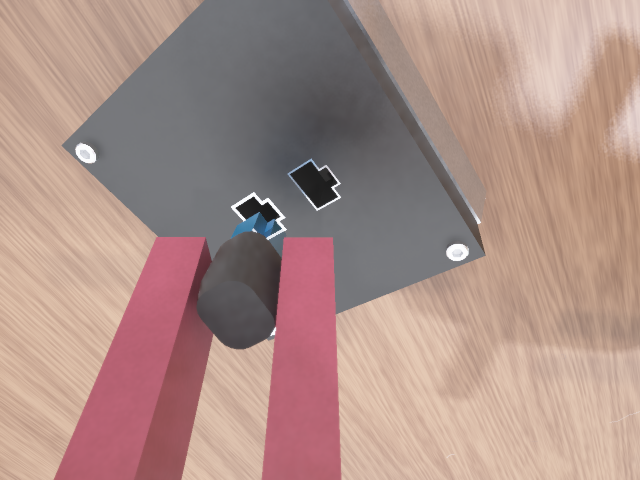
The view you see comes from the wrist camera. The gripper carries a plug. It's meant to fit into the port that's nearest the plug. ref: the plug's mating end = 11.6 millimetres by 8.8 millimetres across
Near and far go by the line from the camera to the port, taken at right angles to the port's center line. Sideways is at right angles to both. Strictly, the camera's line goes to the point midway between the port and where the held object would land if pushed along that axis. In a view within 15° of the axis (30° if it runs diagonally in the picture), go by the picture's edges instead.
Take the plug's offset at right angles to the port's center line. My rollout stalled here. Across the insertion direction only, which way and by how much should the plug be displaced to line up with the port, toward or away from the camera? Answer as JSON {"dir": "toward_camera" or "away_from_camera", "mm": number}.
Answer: {"dir": "away_from_camera", "mm": 5.1}
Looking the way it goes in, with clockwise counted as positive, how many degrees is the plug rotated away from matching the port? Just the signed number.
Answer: +4
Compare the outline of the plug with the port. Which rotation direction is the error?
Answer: Clockwise
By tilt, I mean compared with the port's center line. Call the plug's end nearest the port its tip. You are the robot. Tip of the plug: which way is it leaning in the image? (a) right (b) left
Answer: b
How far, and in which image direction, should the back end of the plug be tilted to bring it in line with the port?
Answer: 2° to the left
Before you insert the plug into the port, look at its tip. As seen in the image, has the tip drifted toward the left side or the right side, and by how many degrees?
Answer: The left side, 2 degrees
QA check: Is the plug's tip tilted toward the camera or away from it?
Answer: The tip is tilted 16° away from the camera.
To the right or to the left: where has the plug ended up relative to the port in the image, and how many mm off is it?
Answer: To the right, 2.9 mm
